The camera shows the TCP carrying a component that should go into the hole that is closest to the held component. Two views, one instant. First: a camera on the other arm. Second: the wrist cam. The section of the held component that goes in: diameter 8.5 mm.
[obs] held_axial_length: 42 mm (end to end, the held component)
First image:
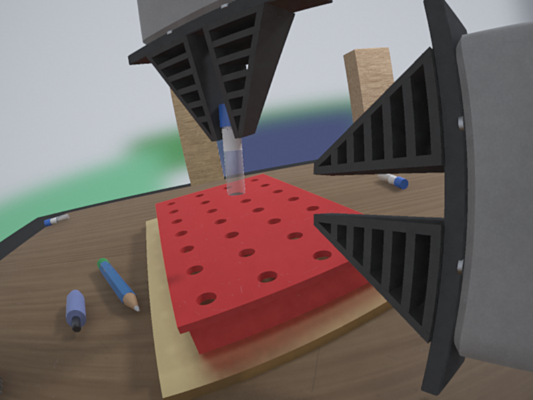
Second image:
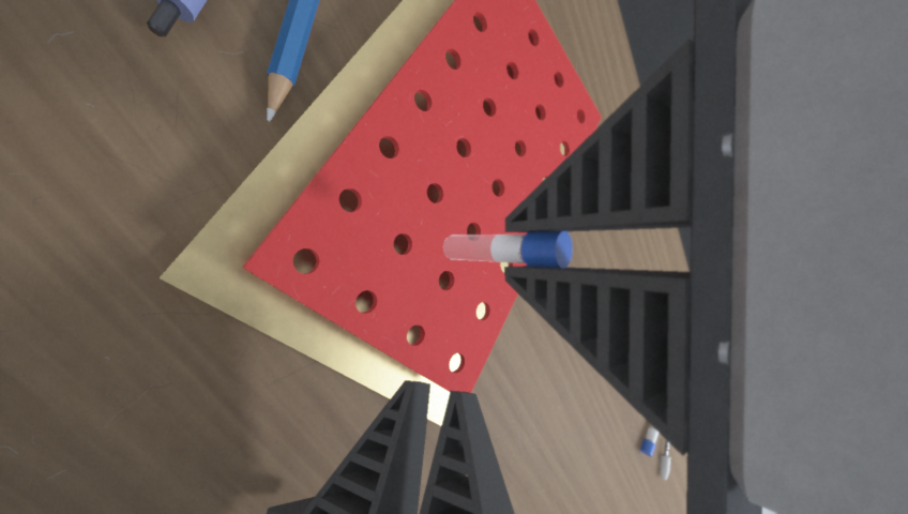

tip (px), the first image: [236, 194]
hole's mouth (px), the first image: [246, 252]
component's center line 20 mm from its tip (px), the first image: [233, 151]
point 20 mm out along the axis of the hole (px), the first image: [238, 216]
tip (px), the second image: [450, 247]
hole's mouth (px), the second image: [403, 244]
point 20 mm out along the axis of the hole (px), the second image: [430, 243]
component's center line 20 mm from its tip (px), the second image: [497, 248]
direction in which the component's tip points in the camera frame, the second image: [-0.74, -0.03, 0.67]
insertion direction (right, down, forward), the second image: [-0.62, -0.02, 0.79]
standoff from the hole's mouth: 31.4 mm
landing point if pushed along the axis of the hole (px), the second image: [404, 247]
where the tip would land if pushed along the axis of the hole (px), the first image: [249, 252]

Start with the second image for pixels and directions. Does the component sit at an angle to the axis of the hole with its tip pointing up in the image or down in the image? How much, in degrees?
1° up

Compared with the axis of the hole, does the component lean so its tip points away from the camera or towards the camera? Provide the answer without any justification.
towards

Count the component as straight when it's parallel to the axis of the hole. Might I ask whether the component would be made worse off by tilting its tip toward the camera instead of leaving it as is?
Yes

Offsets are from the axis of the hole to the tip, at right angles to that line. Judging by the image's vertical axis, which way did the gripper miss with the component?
Down

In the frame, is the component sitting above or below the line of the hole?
Below

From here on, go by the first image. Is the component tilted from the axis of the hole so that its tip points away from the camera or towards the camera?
towards

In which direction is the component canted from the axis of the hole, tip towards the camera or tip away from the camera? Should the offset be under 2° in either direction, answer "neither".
towards
